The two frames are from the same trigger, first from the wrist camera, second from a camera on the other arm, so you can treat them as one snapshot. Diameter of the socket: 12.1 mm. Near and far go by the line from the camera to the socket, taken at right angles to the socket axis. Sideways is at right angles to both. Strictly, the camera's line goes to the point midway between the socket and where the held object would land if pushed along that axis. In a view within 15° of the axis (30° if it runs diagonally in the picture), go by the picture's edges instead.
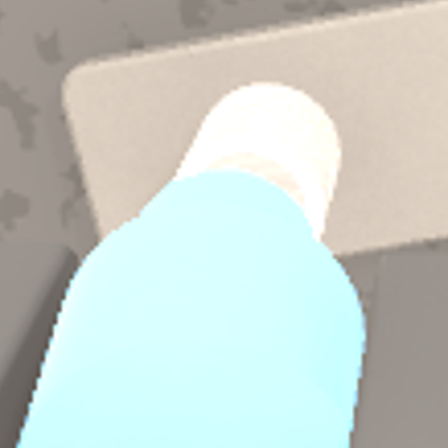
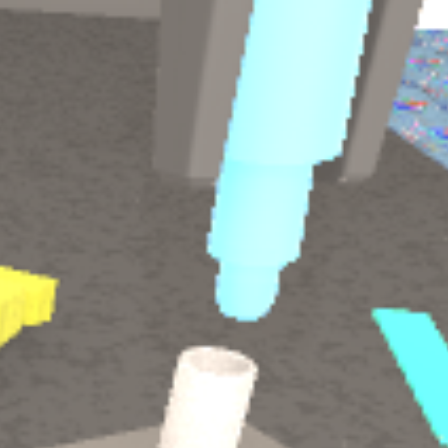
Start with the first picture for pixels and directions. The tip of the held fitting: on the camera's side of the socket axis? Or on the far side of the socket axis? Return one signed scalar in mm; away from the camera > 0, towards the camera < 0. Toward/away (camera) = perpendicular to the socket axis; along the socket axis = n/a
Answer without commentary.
-4

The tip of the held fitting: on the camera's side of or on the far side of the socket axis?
camera's side

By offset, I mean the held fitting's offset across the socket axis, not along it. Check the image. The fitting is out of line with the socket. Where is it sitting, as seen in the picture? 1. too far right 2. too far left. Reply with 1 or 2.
2

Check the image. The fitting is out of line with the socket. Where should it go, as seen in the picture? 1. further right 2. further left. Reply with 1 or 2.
1

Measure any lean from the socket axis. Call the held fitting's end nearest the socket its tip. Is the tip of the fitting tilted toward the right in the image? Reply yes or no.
no

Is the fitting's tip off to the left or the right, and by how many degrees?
The left, 5°
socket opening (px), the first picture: (246, 210)
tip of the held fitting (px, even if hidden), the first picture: (230, 213)
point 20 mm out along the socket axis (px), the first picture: (219, 280)
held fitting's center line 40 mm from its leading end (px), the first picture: (206, 394)
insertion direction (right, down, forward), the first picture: [0.00, -0.35, 0.94]
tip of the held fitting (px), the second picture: (242, 310)
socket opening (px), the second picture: (218, 361)
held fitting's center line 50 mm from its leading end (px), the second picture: (290, 25)
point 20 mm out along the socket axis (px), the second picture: (243, 263)
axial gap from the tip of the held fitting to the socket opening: 12 mm
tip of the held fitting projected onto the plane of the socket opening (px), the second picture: (227, 369)
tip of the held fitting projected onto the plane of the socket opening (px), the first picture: (246, 174)
